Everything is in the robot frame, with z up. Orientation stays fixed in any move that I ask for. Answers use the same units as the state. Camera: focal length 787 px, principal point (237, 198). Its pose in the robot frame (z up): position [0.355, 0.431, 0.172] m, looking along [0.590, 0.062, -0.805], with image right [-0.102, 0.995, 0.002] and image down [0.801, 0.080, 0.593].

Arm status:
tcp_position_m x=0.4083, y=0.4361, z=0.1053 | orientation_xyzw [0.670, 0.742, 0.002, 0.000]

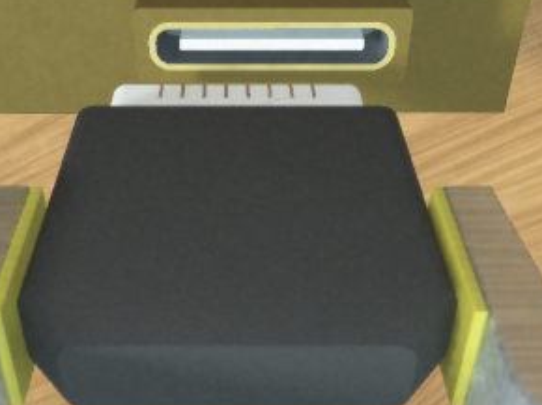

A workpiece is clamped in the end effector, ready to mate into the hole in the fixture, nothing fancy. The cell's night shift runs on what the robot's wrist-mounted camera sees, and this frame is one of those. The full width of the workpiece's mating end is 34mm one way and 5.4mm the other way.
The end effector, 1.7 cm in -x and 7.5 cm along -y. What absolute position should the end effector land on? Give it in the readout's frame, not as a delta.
x=0.3913, y=0.3611, z=0.1053
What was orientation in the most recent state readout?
[0.670, 0.742, 0.002, 0.000]
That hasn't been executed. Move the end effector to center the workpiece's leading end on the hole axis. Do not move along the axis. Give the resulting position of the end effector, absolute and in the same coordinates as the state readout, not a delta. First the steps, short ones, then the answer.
Now at x=0.4083, y=0.4361, z=0.1053
Move by x=-0.0033, y=0.0049, z=0.0000
x: 0.4083 - 0.0033 = 0.4050
y: 0.4361 + 0.0049 = 0.4410
z: 0.1053 + 0.0000 = 0.1053
=> x=0.4050, y=0.4410, z=0.1053
